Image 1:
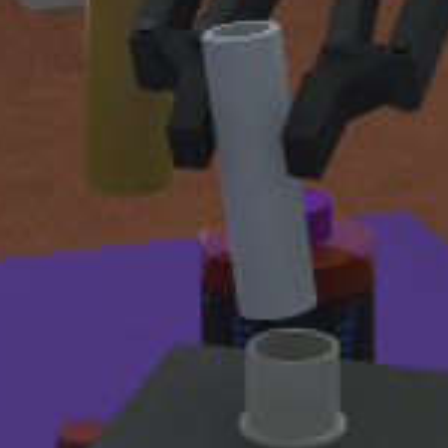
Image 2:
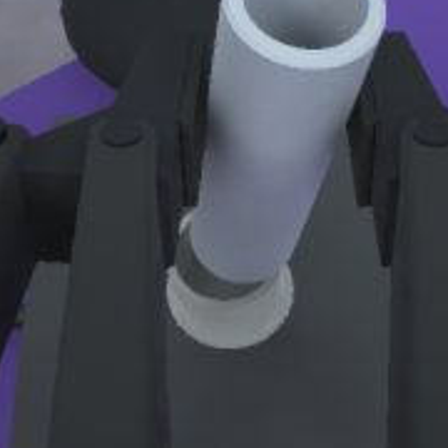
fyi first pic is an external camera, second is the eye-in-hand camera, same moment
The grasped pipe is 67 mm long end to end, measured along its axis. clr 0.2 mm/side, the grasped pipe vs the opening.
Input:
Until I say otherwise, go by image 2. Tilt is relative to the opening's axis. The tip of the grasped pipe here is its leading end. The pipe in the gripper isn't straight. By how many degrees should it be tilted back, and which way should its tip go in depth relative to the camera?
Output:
2.0°, tip toward the camera
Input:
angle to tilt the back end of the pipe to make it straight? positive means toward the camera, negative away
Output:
-2.0°
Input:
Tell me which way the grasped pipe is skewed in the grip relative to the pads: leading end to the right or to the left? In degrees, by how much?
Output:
7.6° left
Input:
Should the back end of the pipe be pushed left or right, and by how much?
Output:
Left, 8.0°
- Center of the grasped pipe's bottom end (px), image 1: [277, 306]
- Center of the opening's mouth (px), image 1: [293, 345]
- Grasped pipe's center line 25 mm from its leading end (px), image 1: [264, 204]
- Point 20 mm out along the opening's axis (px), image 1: [293, 265]
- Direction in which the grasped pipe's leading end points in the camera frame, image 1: [0.12, 0.98, 0.14]
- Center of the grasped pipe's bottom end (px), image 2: [242, 234]
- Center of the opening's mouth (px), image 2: [224, 253]
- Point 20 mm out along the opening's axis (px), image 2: [216, 208]
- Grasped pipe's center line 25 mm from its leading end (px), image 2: [260, 171]
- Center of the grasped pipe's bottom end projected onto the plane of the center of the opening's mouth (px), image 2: [244, 254]
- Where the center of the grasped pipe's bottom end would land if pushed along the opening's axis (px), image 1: [277, 344]
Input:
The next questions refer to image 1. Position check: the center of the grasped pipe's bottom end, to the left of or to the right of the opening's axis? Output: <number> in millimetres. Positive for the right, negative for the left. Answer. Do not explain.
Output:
-3.7
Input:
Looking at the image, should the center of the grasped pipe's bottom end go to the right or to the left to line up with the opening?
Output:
Right
